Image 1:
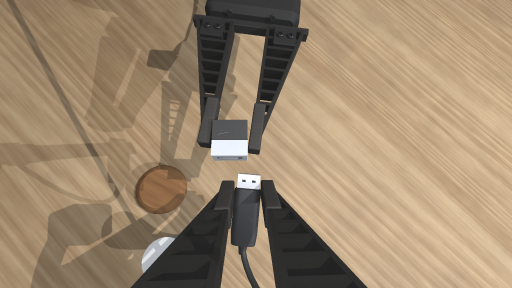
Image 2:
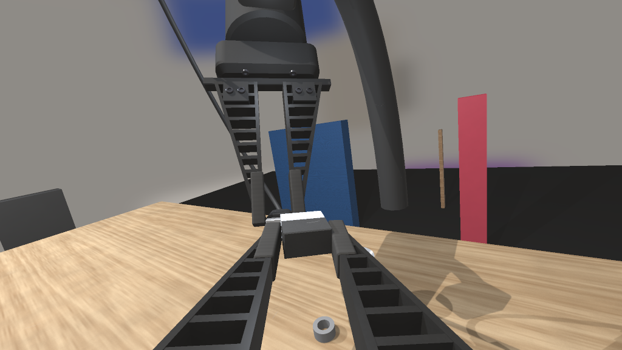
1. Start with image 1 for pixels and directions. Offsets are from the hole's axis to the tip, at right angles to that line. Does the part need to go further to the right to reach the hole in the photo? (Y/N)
N
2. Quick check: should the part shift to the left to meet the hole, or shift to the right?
It should shift to the left.
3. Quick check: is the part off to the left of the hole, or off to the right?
It's off to the right.
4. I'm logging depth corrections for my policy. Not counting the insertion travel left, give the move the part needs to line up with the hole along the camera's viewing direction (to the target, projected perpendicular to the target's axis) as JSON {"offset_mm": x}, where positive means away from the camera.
{"offset_mm": -3}
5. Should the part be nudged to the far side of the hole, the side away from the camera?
No
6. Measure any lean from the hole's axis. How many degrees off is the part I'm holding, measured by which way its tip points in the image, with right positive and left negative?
5°
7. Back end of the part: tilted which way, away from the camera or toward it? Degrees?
Away from the camera, 15°
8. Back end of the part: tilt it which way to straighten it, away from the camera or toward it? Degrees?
Toward the camera, 15°
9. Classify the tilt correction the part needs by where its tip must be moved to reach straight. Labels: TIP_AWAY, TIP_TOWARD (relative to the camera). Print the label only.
TIP_AWAY
